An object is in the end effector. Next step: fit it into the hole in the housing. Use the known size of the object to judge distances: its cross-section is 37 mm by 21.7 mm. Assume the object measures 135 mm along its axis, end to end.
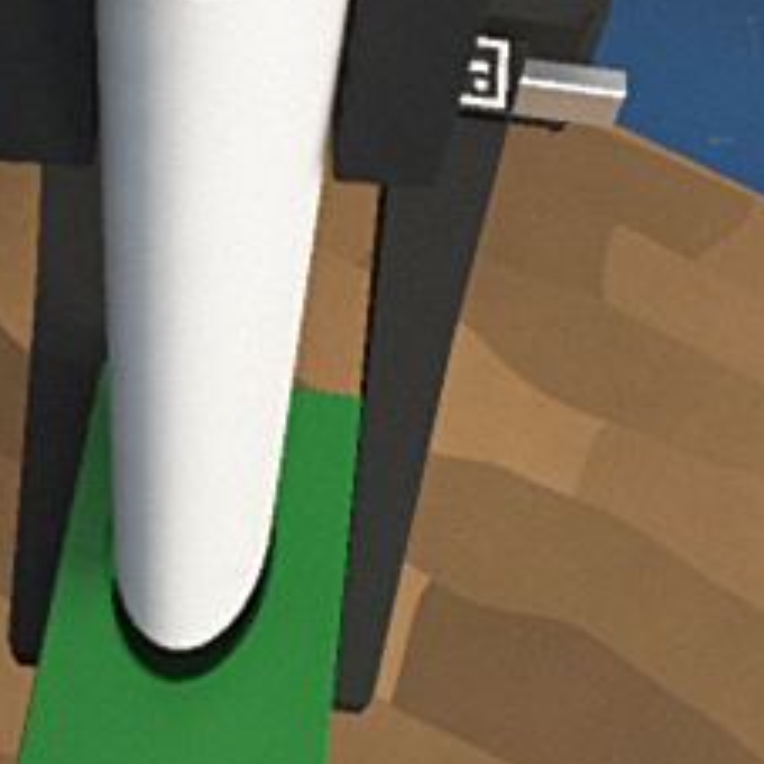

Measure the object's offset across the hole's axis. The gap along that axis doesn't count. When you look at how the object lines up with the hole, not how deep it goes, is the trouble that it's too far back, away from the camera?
No
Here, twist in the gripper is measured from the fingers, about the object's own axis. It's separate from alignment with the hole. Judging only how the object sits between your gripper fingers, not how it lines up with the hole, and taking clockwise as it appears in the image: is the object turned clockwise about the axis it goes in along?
Yes
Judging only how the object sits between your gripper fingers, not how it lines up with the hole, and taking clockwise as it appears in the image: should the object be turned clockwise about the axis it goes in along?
No
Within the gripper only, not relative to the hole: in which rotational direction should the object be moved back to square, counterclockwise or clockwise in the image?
Counterclockwise
